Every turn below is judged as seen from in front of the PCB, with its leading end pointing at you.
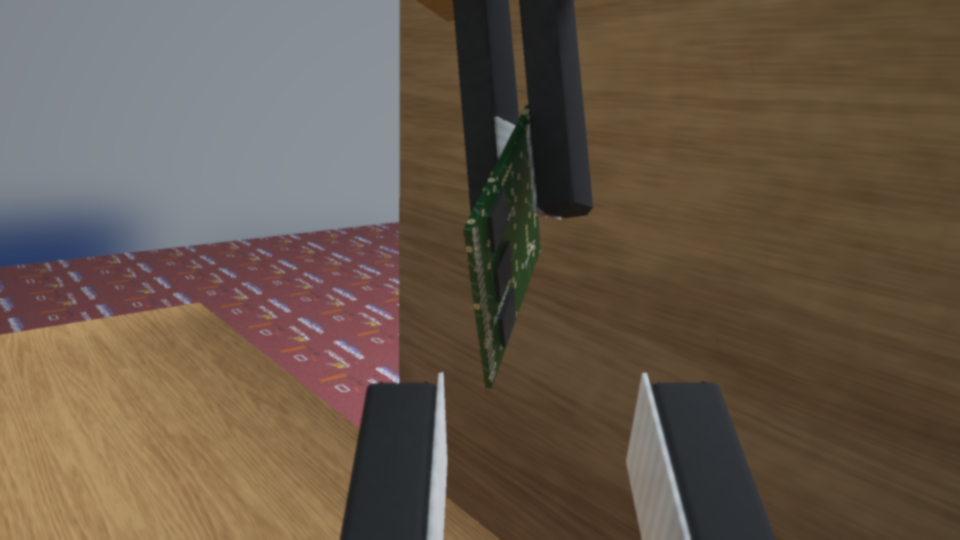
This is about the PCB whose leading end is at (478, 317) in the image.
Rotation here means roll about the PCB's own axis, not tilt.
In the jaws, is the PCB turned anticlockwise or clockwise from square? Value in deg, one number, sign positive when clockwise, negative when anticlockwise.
15

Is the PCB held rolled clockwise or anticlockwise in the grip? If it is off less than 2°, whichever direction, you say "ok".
Clockwise

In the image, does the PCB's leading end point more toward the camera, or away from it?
Toward
